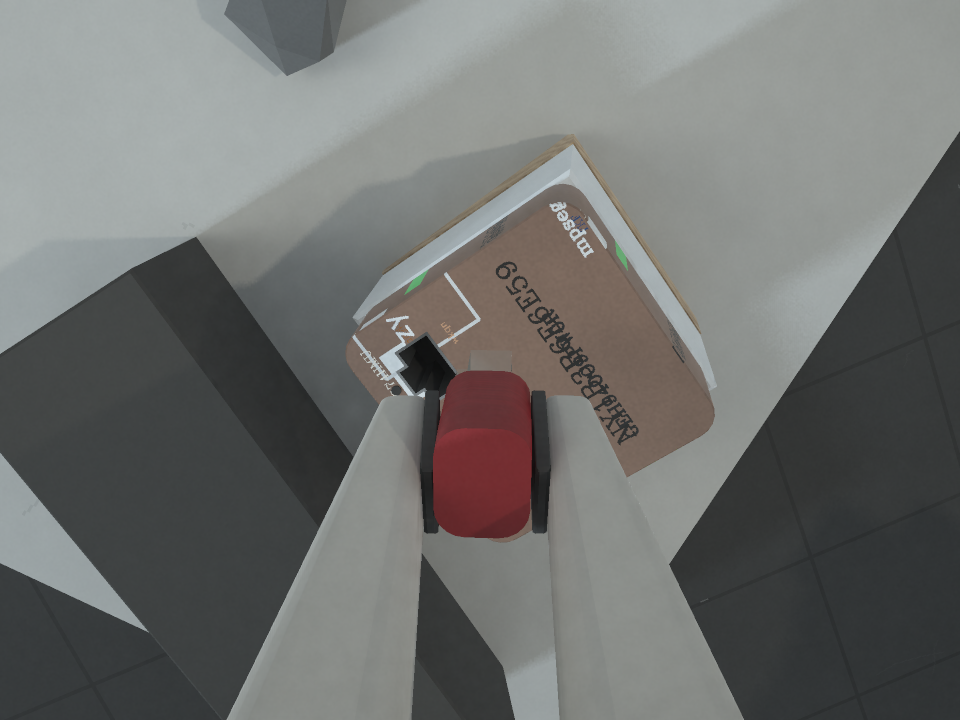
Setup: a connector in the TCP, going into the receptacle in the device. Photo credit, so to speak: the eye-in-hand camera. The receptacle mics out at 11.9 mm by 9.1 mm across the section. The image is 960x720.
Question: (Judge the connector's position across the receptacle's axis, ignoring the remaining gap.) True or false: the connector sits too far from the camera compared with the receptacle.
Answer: False
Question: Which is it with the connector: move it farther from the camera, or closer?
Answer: Move it farther from the camera, 13 mm.
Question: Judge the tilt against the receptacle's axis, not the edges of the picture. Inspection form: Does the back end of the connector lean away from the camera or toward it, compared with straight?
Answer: The back end leans 4° toward the camera.
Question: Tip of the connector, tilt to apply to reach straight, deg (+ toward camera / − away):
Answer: 4°
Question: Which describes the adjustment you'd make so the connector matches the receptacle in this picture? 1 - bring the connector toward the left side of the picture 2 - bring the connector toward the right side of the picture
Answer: 1
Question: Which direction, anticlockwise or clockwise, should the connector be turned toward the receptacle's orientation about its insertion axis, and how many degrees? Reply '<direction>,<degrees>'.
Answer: anticlockwise,36
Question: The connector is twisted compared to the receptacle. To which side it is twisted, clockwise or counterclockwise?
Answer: Clockwise
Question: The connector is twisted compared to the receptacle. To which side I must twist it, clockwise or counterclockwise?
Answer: Counterclockwise
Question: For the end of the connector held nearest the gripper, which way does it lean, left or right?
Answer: right
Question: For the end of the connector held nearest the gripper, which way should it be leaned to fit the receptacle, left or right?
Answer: left
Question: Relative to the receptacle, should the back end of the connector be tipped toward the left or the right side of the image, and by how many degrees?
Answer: Toward the left side, 3 degrees
